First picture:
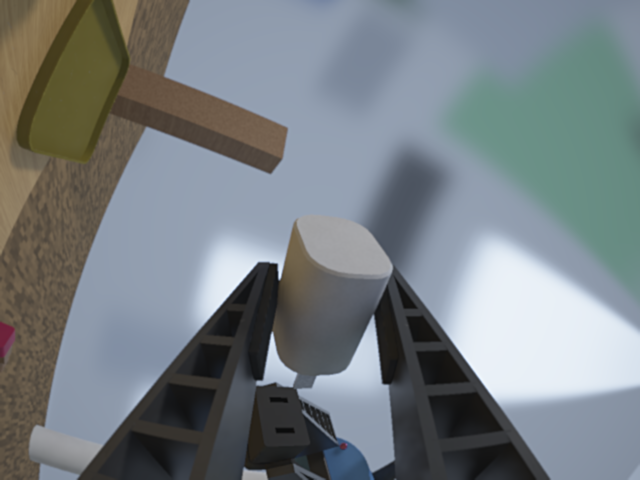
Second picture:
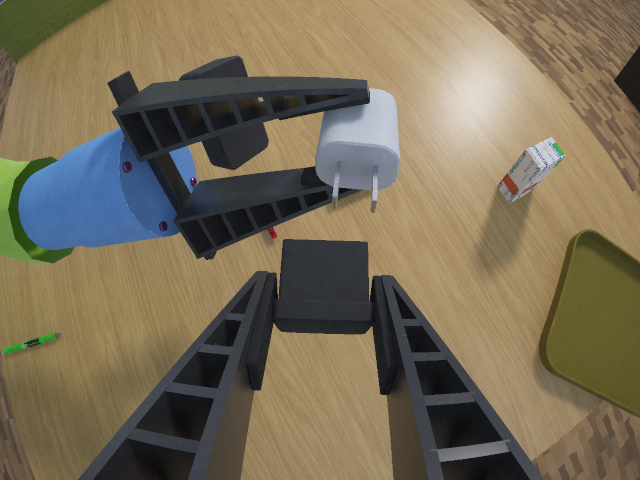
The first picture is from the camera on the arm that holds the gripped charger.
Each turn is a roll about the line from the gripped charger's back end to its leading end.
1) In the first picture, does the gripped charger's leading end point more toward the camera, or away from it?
Away
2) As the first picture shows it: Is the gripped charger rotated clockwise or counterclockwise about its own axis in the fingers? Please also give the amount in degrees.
16 degrees counterclockwise
